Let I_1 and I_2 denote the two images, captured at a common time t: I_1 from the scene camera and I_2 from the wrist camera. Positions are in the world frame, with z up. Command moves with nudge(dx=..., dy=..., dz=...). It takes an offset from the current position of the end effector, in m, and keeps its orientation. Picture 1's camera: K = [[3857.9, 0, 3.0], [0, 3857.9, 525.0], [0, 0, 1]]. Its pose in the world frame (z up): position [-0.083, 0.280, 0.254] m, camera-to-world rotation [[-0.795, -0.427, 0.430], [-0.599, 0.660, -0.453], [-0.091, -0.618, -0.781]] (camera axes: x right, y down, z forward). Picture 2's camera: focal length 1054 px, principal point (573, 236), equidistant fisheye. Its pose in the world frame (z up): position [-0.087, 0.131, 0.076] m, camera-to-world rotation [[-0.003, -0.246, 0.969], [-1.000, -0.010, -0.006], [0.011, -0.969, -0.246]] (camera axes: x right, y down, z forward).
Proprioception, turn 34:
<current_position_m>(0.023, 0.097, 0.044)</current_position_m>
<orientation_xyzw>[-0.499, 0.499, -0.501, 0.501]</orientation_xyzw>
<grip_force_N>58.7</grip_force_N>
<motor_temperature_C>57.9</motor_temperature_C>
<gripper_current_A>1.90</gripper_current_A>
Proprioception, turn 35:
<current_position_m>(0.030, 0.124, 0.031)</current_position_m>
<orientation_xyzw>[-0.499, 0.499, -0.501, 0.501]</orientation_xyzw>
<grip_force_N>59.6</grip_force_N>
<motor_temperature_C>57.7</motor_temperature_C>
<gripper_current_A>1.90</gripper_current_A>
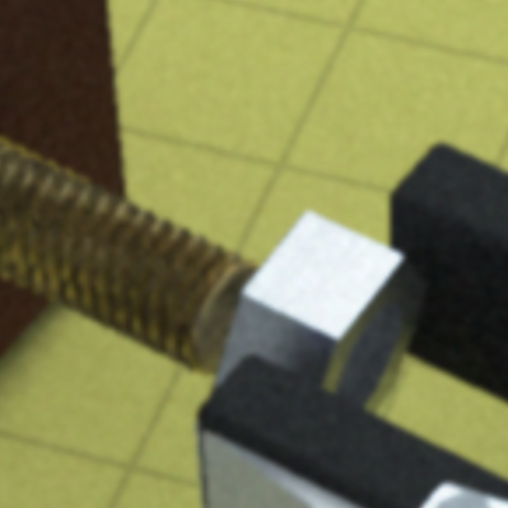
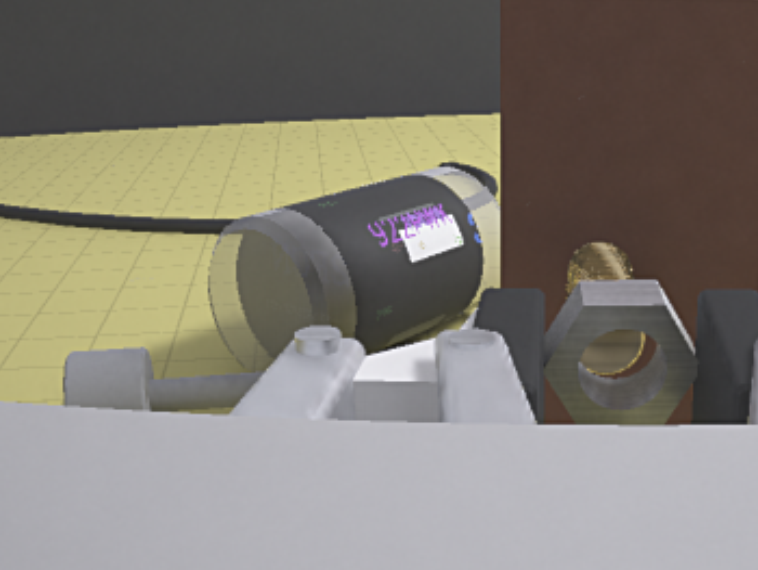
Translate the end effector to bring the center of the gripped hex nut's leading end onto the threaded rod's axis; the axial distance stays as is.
nudge(dx=0.000, dy=0.001, dz=-0.001)
